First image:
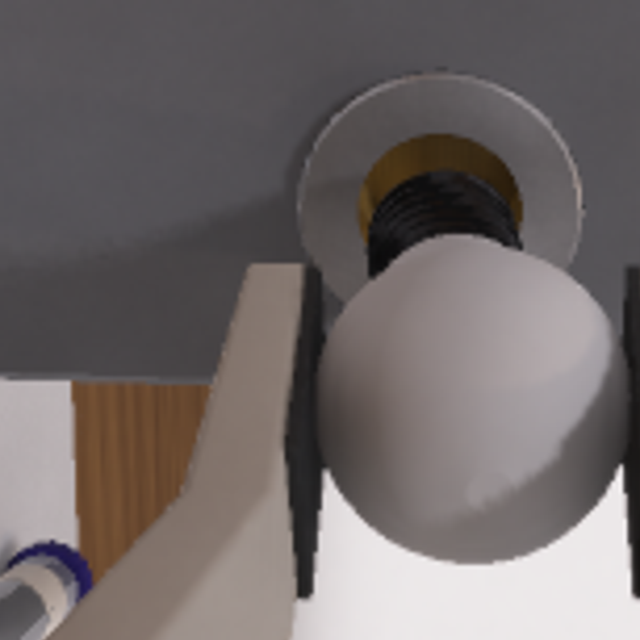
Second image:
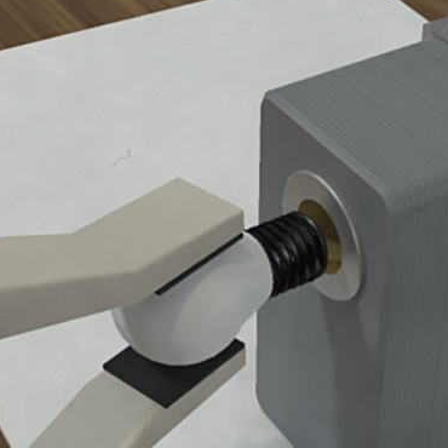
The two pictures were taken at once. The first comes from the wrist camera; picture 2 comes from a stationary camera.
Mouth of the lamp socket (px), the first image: (440, 212)
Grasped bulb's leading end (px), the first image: (441, 235)
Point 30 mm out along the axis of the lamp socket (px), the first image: (430, 339)
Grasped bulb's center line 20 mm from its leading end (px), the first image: (461, 342)
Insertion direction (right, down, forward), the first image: [0.00, -0.34, 0.94]
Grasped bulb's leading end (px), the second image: (305, 244)
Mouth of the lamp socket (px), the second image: (319, 236)
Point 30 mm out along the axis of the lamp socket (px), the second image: (182, 290)
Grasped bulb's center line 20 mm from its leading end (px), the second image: (222, 277)
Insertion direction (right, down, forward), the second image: [0.83, -0.30, 0.47]
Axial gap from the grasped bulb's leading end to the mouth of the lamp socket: 4 mm
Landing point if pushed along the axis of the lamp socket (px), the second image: (321, 238)
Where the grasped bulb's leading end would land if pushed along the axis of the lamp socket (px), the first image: (442, 221)
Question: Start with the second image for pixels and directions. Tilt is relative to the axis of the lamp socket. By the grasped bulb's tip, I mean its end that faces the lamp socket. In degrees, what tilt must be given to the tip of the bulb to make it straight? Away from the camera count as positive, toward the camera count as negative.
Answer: -9°
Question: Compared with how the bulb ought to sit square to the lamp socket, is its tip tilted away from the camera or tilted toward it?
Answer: Away from the camera
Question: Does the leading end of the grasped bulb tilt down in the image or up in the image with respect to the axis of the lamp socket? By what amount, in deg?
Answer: 0°
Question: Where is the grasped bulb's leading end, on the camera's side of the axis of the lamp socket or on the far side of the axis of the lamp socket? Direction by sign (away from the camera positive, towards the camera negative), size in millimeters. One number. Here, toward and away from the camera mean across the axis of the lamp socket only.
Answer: -1
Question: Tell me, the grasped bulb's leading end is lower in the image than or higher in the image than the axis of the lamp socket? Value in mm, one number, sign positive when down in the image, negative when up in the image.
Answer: 0
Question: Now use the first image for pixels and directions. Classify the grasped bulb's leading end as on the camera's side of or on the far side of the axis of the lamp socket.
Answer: Far side
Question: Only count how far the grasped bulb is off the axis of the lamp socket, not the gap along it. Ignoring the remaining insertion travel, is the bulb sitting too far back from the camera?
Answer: Yes.
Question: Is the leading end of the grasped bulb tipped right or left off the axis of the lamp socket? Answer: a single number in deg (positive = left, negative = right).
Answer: 7
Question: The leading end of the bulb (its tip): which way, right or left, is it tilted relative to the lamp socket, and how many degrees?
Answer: Left, 7°
